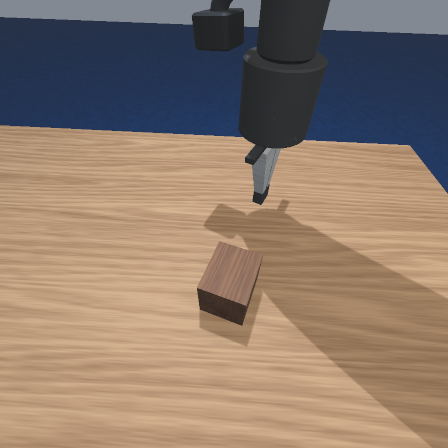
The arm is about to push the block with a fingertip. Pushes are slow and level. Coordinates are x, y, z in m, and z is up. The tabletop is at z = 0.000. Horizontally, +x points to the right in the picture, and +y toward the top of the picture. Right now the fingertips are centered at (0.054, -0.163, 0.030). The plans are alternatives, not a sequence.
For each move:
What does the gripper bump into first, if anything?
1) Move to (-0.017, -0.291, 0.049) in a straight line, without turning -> The block
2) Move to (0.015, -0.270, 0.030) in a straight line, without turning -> The block
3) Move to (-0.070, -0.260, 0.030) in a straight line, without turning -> Nothing
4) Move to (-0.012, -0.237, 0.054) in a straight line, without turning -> Nothing
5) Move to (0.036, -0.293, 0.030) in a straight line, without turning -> The block
